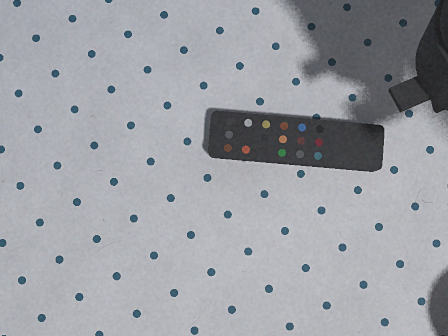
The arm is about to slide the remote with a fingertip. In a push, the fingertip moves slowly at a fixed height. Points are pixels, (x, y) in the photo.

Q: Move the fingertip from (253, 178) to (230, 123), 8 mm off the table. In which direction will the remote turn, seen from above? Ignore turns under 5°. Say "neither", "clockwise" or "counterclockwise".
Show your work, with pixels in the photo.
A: In the photo, it goes mostly up.
The center of mass is at (295, 141).
The push's line passes left of the center of mass.
Pushing up, left of the center of mass, turns it clockwise.
Answer: clockwise
